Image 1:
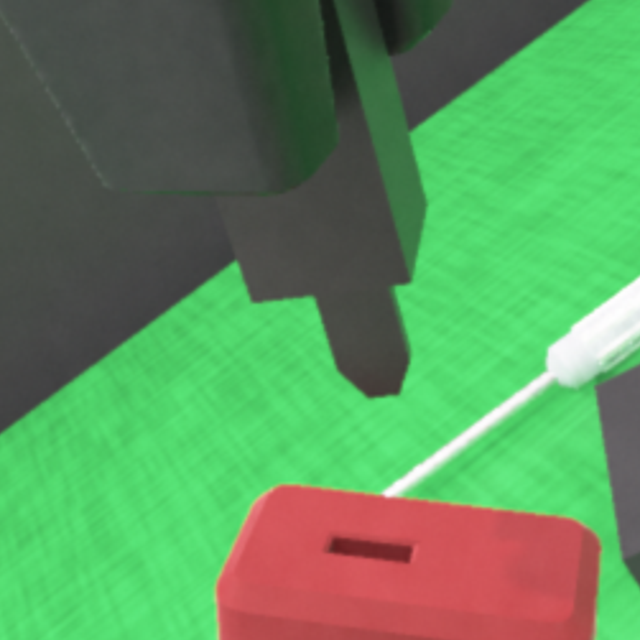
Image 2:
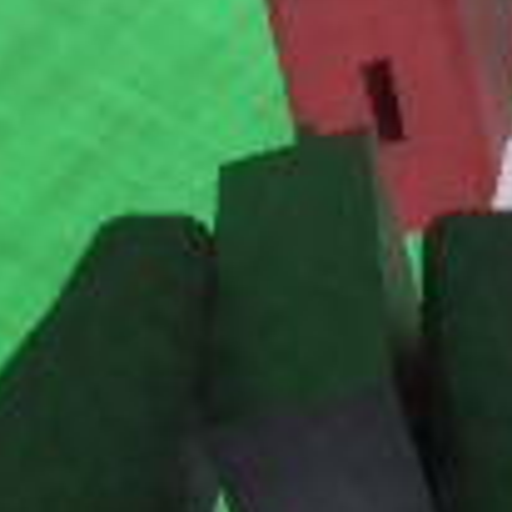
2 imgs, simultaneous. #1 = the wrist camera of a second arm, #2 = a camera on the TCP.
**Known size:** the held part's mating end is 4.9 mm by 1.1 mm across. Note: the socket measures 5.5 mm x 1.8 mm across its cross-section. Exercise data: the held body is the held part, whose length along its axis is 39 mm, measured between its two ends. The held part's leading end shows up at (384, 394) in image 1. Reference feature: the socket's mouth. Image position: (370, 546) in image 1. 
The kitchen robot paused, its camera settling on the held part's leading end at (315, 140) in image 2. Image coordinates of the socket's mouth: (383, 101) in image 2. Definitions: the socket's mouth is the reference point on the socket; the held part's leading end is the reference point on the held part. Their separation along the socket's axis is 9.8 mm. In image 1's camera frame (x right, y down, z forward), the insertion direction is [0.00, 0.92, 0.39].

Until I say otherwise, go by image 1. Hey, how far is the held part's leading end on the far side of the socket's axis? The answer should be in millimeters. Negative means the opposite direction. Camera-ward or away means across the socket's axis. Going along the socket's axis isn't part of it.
3.1

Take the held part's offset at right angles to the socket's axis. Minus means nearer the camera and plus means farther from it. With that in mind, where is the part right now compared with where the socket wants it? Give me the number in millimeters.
+3.1 mm

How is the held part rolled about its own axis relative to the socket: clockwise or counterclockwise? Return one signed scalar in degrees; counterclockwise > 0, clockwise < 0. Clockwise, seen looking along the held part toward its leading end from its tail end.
3

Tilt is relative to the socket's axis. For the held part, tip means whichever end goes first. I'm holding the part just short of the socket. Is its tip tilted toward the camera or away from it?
Away from the camera.

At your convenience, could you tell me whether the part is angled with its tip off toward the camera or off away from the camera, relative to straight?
Away

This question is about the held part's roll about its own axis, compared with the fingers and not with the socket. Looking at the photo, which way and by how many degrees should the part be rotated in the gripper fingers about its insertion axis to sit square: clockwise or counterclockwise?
clockwise, 16°

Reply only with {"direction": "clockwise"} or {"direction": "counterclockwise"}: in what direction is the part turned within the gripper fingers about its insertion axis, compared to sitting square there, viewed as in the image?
{"direction": "counterclockwise"}

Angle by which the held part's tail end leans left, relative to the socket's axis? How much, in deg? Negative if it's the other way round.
13

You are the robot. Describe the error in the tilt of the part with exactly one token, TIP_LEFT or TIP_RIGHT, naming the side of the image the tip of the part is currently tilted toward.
TIP_RIGHT
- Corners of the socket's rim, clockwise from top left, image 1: (333, 533), (414, 543), (409, 560), (326, 550)
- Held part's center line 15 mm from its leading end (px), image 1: (327, 201)
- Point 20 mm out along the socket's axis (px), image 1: (366, 280)
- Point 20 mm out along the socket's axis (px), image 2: (344, 178)
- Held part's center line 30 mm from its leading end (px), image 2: (323, 392)
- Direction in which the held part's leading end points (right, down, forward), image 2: [-0.01, -0.29, 0.96]
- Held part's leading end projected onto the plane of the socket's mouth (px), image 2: (336, 105)
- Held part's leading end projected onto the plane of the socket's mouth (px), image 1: (385, 516)
